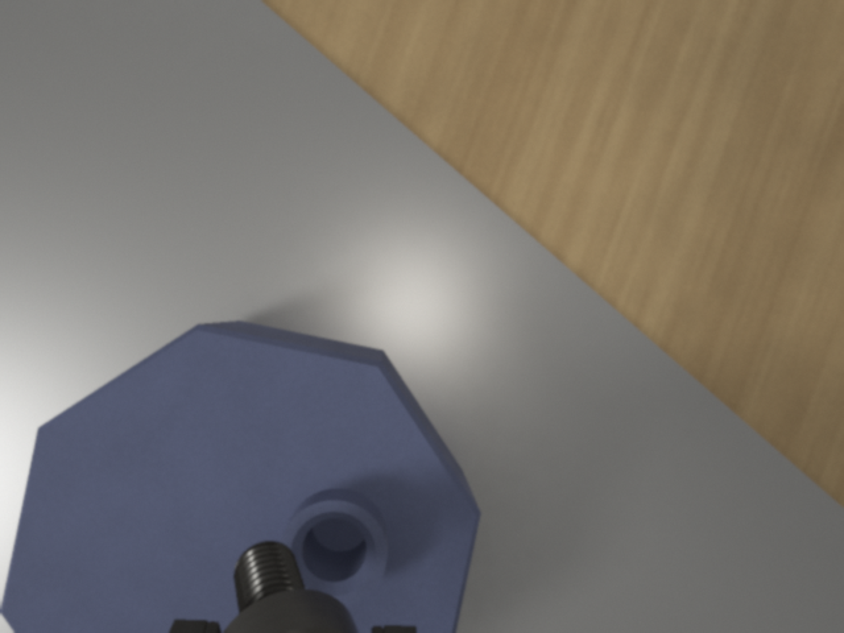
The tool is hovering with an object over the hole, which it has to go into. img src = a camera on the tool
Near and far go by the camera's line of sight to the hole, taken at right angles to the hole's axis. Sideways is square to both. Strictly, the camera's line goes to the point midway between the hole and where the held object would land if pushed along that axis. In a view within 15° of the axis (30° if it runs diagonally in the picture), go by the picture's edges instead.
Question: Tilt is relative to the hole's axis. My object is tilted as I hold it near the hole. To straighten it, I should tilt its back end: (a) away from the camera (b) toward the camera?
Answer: b
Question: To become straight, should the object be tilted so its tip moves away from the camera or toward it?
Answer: It should be tilted so its tip moves away from the camera.
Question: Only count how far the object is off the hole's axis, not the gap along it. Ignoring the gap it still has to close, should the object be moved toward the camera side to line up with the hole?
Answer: Yes
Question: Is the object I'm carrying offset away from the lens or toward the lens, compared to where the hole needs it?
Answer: It's offset away from the lens.
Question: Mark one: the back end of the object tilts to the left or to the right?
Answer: right
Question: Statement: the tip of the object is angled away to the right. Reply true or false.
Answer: false
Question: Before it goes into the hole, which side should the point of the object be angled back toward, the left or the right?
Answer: It should be angled back toward the right.
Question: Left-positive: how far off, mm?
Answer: 12 mm
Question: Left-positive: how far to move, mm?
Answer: -12 mm
